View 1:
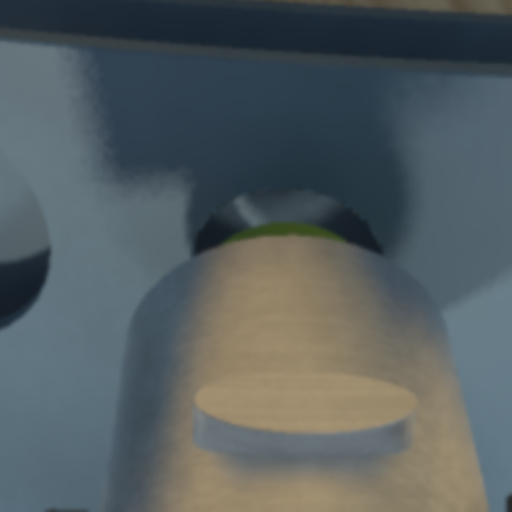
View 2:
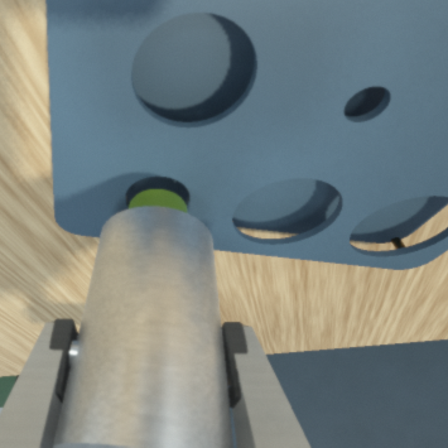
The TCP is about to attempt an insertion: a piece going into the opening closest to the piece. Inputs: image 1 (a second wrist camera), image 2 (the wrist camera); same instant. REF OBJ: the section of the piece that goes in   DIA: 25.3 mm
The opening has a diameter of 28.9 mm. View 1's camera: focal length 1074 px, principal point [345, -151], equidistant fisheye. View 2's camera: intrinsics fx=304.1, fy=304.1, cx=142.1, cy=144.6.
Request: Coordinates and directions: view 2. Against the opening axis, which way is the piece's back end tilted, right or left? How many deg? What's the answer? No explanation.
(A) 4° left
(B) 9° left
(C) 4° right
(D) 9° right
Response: A

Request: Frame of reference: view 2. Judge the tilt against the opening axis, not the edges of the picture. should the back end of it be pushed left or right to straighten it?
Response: right

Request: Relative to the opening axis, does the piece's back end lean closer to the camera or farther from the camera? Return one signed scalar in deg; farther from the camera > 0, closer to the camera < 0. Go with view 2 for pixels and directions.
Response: 0

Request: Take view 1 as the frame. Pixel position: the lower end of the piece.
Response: [284, 286]

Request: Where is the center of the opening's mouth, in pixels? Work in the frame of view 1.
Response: [287, 267]

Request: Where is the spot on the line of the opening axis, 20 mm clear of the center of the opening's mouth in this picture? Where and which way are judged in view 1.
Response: [280, 355]

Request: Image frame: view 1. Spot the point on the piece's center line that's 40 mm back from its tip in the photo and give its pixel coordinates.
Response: [292, 487]

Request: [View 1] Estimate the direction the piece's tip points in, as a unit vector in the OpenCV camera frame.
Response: [-0.07, -0.26, 0.96]

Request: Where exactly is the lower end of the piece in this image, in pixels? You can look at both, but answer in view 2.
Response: [158, 207]

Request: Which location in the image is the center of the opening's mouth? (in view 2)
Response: [157, 199]

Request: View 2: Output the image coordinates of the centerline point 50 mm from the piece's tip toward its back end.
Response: [150, 334]

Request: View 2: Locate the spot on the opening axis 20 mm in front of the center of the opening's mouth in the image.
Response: [158, 238]

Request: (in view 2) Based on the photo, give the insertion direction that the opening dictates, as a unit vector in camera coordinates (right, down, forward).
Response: [0.02, -0.63, 0.77]

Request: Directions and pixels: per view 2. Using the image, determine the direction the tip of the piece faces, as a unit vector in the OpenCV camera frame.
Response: [0.09, -0.63, 0.77]

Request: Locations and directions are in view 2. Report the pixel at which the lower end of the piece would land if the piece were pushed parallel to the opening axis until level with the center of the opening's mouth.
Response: [157, 199]

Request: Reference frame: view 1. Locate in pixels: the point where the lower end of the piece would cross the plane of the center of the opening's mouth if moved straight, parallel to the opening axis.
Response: [286, 267]
